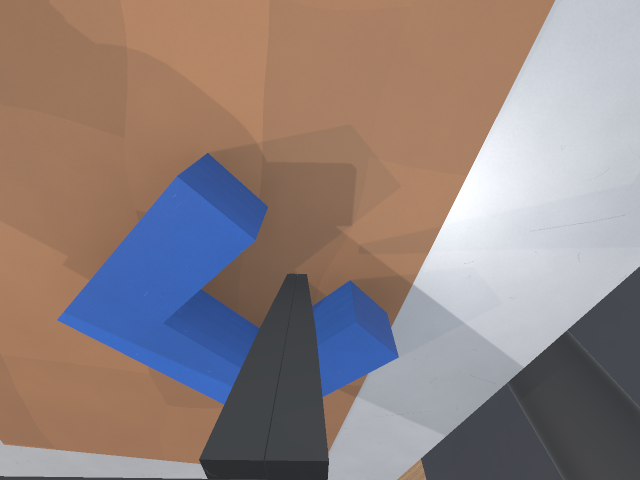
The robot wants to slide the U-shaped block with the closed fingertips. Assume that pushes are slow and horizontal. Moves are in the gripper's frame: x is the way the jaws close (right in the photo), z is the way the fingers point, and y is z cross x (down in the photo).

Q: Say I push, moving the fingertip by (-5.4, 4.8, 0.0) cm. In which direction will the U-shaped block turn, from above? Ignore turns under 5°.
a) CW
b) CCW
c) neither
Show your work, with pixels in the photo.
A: The push goes from (297, 277) to (187, 354).
In the photo, it goes mostly left.
The center of mass is at (234, 322).
The push's line passes through the center of mass.
Pushing left, through the center of mass, slides it with almost no turn.
Answer: c

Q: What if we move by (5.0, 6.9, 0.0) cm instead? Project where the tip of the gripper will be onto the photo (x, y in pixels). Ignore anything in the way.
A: (396, 382)

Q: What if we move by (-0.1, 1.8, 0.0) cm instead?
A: (296, 311)

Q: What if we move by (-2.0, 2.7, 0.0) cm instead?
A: (253, 324)

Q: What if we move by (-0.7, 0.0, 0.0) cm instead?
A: (279, 277)
